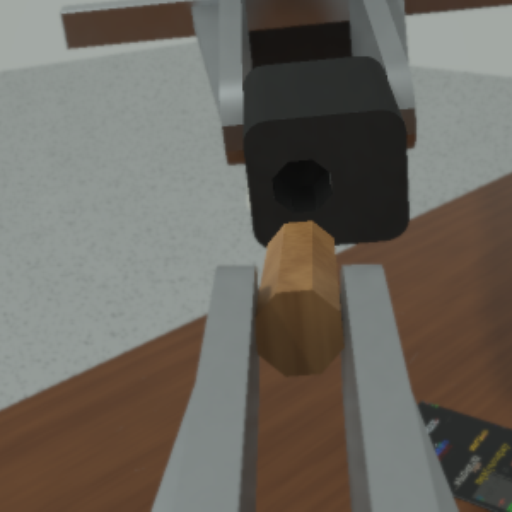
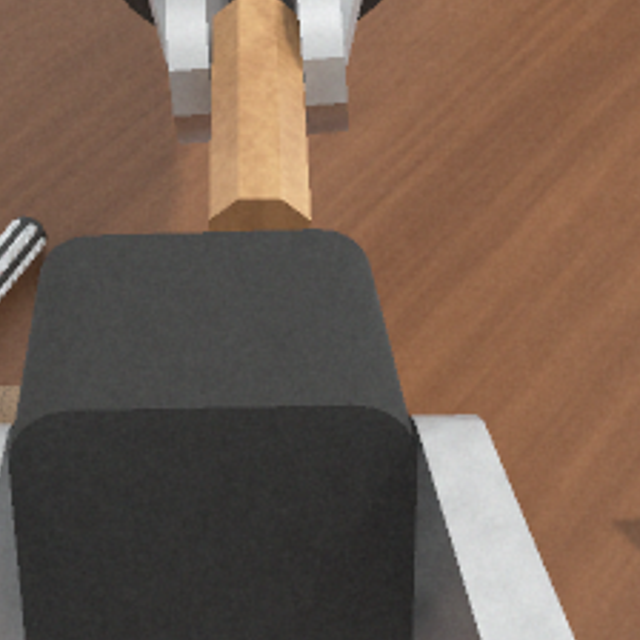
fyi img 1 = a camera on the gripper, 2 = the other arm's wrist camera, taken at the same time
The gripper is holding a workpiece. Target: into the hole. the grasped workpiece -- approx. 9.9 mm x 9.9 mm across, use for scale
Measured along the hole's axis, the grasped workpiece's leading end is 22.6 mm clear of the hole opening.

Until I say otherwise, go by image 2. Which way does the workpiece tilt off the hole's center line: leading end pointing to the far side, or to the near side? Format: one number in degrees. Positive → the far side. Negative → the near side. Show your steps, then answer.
Leading end at (259, 235)
30 mm back along its center line: (256, 47)
If it were straight, that would be at (245, 117)
The difference has a component of 73.1 px to the near side
At about 8.08 px/mm, that's 73.1 / 8.08 = 9.0 mm
Its rear end leans asin(9.0 / 30) = 17° that way, so its leading end points to the far side
Answer: 17
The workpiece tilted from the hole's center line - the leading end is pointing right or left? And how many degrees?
4 degrees left
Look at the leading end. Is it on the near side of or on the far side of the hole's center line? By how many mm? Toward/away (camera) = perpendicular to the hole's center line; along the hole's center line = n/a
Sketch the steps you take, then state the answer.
Image 2: leading end at (259, 235), hole at (258, 367)
Image 1: leading end at (302, 254), hole at (302, 186)
Let g be the gap along the axis, d the offset away from image 2's camera, and s the offset to the right in image 2
s ≈ 1.4 mm
In image 2 it looks 12.8 mm out along the axis: 0.53 g - 0.85 d + 0.01 s = 12.8
In image 1 it looks 10.0 mm out along the axis: 0.48 g + 0.87 d - 0.09 s = 10.0
Solving: g = 22.7 mm, d = -0.9 mm
Answer: 0.9 mm to the near side
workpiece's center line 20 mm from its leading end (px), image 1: (300, 296)
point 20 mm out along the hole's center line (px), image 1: (310, 250)
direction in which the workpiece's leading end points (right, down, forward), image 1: [0.08, -0.10, 0.99]
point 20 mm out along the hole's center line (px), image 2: (247, 257)
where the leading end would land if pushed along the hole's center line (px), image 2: (273, 357)
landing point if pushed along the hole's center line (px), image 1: (294, 182)
